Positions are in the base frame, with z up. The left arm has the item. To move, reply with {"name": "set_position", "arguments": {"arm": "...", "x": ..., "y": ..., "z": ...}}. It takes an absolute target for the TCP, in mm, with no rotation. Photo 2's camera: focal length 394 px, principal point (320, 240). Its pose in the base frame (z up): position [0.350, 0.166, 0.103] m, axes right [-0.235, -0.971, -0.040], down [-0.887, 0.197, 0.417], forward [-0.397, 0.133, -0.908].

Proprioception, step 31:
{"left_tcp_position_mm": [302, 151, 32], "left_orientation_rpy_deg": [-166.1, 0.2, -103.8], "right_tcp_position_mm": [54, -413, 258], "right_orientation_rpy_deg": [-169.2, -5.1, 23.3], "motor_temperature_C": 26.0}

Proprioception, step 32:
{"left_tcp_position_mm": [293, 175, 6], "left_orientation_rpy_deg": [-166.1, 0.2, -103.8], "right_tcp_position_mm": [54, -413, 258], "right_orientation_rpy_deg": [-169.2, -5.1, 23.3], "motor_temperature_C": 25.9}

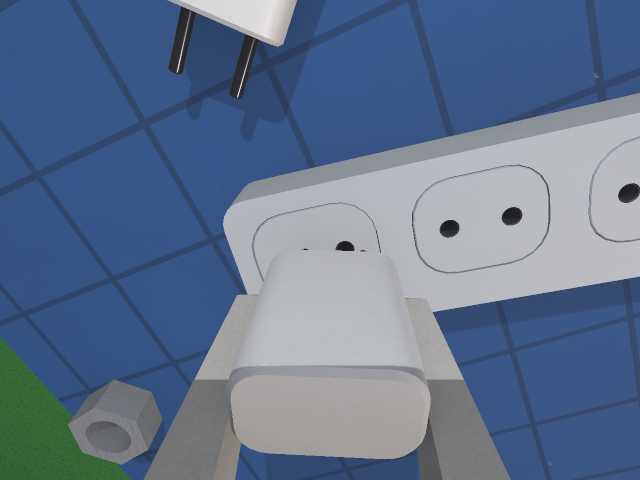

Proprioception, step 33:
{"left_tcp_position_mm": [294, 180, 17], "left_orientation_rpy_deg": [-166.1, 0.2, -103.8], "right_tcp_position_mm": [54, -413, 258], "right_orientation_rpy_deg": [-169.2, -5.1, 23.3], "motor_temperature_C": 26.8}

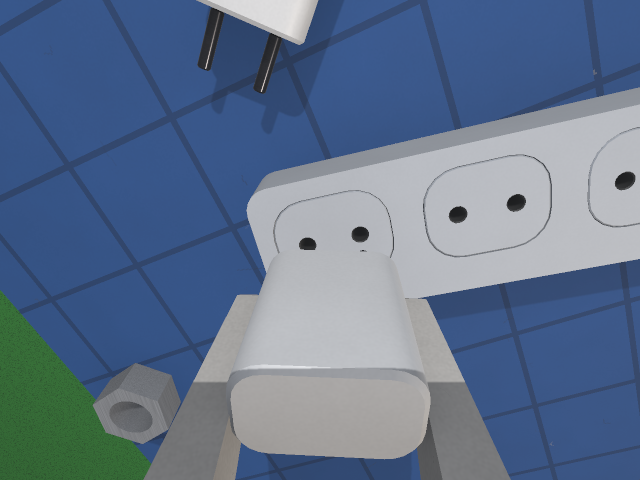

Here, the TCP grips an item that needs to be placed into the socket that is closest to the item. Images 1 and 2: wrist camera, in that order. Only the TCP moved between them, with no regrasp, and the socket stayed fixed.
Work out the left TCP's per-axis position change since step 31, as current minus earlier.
[-8, 29, -15]

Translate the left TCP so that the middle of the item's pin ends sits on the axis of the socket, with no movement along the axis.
{"name": "set_position", "arguments": {"arm": "left", "x": 294, "y": 180, "z": 17}}
